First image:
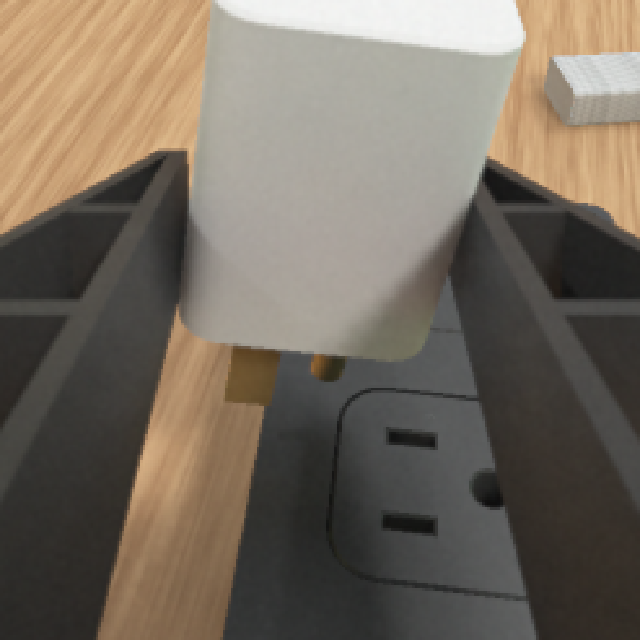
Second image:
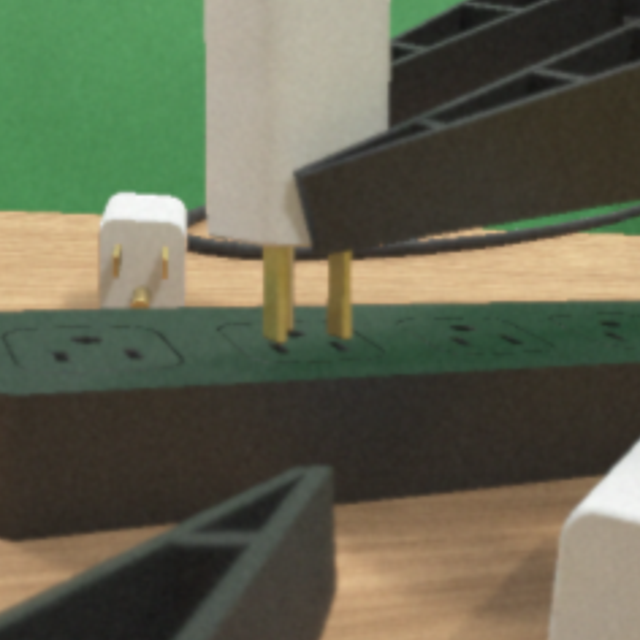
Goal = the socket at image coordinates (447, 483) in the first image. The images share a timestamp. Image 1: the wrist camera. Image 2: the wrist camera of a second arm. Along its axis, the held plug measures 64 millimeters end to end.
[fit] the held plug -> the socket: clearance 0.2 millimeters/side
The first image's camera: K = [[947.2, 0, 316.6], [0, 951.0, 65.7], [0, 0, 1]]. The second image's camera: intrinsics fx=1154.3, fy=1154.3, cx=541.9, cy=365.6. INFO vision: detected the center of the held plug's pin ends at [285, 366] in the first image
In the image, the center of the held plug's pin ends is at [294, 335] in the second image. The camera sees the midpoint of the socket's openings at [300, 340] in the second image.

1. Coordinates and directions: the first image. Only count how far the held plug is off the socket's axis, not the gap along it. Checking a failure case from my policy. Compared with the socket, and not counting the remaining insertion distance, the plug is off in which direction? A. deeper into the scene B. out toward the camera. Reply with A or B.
A
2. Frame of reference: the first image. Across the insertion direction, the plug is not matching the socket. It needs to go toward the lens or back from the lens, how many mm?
Toward the lens, 10 mm.
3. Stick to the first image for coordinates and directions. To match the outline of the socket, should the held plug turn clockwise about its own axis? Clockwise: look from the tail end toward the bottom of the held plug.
Yes
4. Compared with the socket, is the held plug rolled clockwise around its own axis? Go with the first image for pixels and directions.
No
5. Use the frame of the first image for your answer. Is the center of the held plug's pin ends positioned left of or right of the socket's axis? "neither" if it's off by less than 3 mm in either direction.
Left
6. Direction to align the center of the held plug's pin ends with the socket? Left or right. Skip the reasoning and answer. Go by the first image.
Right
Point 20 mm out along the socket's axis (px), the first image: [465, 388]
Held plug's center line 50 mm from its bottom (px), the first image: [346, 79]
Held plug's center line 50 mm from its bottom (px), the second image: [295, 56]
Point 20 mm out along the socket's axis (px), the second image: [306, 245]
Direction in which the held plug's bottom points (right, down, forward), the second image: [-0.04, 0.99, 0.16]
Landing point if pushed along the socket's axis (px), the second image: [292, 375]
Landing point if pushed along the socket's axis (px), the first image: [284, 401]
